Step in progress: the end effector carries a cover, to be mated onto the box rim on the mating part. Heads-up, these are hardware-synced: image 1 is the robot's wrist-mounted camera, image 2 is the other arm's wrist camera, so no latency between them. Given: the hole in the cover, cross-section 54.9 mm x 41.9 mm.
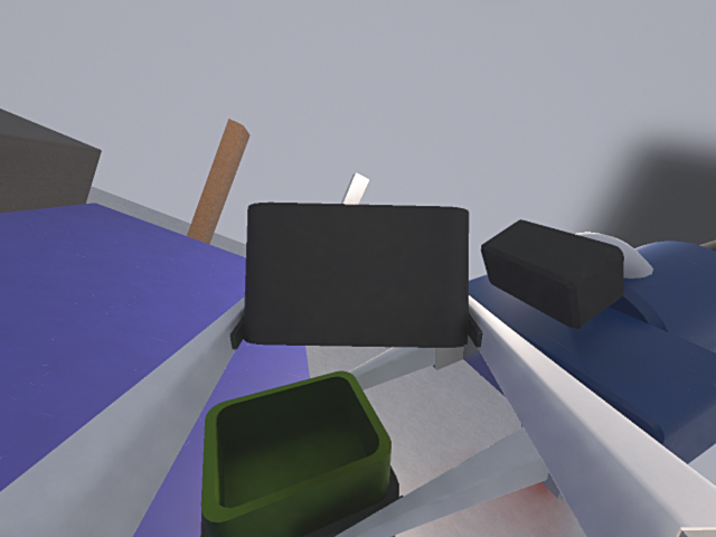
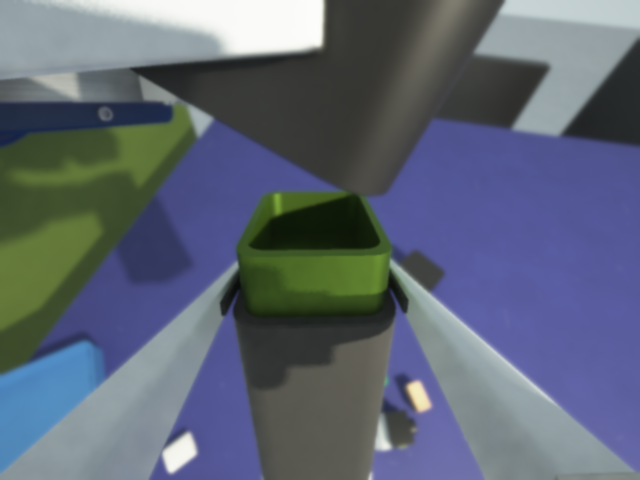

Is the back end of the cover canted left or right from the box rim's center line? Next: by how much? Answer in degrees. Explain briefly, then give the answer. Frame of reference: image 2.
Leading end at [310, 111]
10 mm back along its center line: [329, 60]
If it were straight, that would be at [309, 55]
The difference has a component of 19.4 px right
At about 5.14 px/mm, that's 19.4 / 5.14 = 3.8 mm
Its back end leans asin(3.8 / 10) = 22° that way, so its leading end points left
Final answer: 22° right

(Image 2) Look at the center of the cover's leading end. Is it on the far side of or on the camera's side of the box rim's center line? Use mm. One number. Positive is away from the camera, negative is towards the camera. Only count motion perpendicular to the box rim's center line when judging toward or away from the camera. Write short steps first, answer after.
Image 2: leading end at [310, 111], box rim at [313, 215]
Image 1: leading end at [355, 331], box rim at [294, 427]
Let g be the gap along the axis, d the offset away from image 2's camera, and s the offset to the right in image 2
s ≈ -0.6 mm
In image 2 it looks 21.9 mm out along the axis: 0.93 g + 0.37 d = 21.9
In image 1 it looks 20.6 mm across the axis (right is positive): -0.99 d - 0.14 s = 20.6
Solving: g = 31.8 mm, d = -20.7 mm
Final answer: -20.7

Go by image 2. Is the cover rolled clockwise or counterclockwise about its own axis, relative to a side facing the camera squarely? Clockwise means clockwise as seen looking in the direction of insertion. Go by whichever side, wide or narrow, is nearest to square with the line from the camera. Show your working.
Across its leading end, its midline runs from [223, 63] to [403, 162]
Square to the camera, that would run from [204, 63] to [401, 153]
So it's rolled about 20° clockwise
Final answer: Clockwise

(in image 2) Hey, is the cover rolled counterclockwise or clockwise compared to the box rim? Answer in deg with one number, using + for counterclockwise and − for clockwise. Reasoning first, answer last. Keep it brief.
Across its leading end, its midline runs from [223, 63] to [403, 162]
Matched to the box rim, that would run from [203, 64] to [401, 151]
So it's rolled about 22° clockwise
Final answer: -22

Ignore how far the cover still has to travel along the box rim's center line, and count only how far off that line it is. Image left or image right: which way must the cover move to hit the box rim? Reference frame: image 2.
Image right

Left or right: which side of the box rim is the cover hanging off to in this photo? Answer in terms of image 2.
left

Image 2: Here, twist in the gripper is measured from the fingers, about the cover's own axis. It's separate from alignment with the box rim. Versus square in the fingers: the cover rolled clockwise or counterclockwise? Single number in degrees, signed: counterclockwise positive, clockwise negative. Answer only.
1

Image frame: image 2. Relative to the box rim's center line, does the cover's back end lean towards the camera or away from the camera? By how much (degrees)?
11° towards

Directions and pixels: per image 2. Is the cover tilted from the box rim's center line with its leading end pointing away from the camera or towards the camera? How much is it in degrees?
11° away

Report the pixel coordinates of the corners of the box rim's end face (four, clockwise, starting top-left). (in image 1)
[205, 406], [349, 367], [399, 453], [199, 531]

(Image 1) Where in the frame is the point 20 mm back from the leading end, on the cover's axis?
[357, 266]

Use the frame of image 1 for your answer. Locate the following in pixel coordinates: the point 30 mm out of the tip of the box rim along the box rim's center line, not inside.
[287, 351]

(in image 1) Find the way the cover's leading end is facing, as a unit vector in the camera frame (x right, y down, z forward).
[-0.02, 1.00, -0.04]

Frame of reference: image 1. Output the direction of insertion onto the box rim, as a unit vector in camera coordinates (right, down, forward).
[-0.01, 0.93, 0.38]

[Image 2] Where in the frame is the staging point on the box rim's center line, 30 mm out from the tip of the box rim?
[312, 115]

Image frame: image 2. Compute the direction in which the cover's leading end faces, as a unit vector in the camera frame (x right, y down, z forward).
[-0.38, 0.74, 0.55]

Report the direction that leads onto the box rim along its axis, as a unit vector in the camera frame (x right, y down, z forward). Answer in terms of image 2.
[0.00, 0.89, 0.45]

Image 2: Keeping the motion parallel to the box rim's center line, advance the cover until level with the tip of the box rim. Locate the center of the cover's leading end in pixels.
[312, 244]

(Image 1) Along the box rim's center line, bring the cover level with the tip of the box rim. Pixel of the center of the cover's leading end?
[355, 410]
